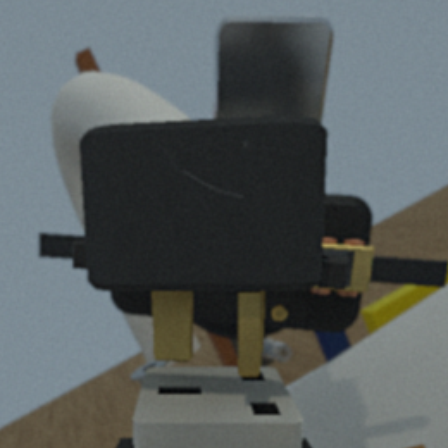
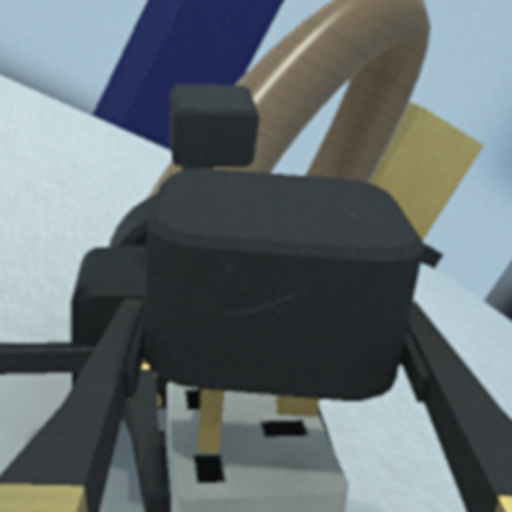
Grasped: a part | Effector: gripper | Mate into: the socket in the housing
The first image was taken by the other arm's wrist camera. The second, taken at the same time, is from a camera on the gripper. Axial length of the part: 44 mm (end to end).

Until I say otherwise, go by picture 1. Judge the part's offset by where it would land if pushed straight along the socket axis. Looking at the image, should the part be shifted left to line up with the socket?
No
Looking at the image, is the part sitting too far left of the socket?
Yes
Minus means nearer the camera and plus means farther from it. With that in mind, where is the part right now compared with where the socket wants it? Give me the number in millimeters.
+1.5 mm
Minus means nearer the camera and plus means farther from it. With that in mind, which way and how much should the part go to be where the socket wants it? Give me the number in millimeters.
-1.5 mm
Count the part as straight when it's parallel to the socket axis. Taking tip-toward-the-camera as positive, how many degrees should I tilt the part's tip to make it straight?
-3.4 degrees
